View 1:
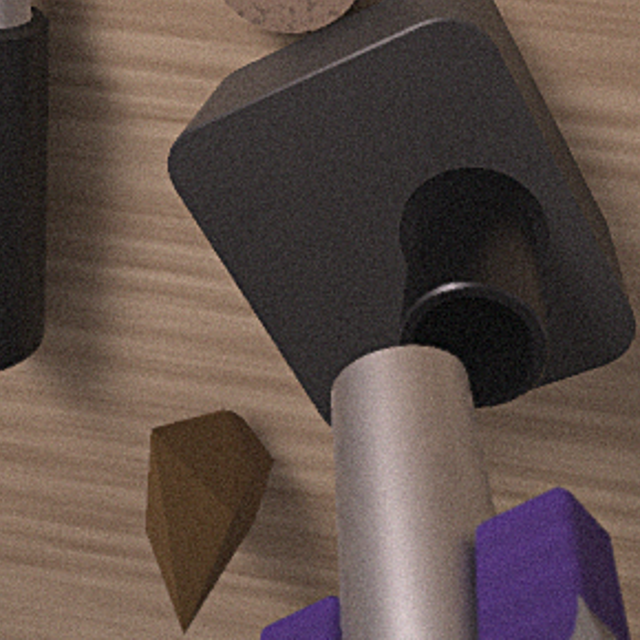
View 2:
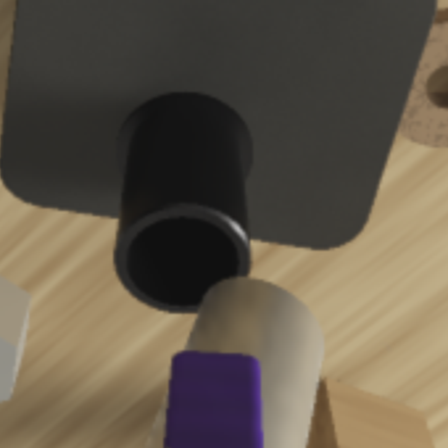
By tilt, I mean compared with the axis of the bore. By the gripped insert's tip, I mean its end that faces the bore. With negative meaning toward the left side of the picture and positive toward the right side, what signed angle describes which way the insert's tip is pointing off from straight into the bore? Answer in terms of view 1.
-13°
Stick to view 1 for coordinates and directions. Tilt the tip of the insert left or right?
Right
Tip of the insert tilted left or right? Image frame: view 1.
Left
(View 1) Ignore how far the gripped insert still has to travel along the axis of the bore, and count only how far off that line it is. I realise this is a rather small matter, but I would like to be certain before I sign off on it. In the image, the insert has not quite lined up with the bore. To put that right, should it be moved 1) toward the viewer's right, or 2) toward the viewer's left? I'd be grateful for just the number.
1
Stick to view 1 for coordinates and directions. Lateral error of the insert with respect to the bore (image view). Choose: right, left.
Left
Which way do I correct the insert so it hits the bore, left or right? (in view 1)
right
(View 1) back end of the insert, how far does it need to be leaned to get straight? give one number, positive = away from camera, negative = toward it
-15°
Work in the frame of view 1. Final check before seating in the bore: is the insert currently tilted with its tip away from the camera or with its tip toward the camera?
It is tilted with its tip 15° toward the camera.
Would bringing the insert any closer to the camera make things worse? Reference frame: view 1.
Yes
